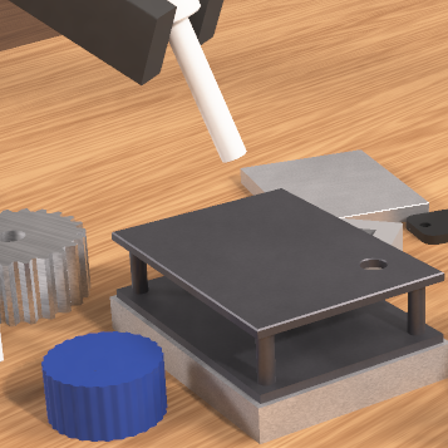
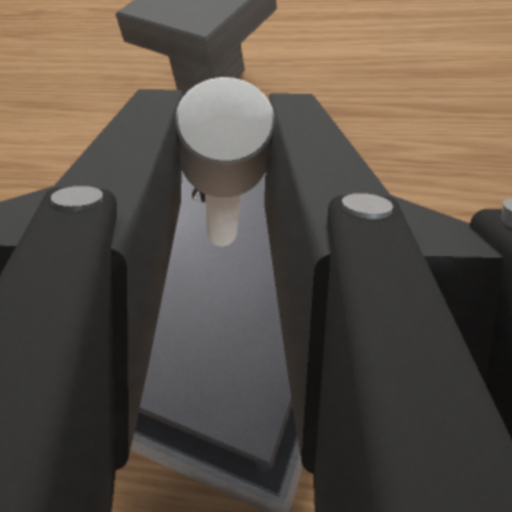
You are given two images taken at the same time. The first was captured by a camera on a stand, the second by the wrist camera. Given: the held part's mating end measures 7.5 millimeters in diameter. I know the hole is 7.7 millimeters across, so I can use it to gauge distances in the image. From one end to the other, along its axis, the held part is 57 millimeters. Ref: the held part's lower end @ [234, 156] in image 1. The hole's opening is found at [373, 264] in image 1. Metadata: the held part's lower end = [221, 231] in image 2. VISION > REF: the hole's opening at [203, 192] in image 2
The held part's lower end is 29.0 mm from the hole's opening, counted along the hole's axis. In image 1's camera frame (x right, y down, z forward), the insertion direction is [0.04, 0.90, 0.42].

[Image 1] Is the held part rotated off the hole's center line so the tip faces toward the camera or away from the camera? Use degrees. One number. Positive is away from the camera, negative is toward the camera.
-3
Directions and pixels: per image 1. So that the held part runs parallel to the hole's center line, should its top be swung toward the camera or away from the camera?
toward
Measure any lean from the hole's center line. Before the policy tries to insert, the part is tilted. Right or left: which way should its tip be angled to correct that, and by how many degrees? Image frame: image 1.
Left, 21 degrees
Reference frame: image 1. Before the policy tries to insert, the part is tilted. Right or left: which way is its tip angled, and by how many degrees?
Right, 21 degrees
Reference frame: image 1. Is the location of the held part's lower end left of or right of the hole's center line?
left
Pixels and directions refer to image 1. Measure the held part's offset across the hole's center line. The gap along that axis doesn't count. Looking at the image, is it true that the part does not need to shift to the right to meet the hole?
No
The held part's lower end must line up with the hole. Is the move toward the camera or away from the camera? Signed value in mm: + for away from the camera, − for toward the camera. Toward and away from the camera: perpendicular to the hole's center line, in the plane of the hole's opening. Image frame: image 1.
-12.3
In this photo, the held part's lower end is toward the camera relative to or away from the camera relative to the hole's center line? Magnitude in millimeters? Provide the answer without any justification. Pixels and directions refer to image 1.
away, 12.3 mm
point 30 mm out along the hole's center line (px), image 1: [372, 163]
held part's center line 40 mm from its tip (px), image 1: [176, 25]
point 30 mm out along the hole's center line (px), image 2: [186, 126]
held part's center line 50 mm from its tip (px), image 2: [224, 137]
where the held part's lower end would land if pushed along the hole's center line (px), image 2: [237, 295]
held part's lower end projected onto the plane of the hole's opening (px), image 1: [238, 250]
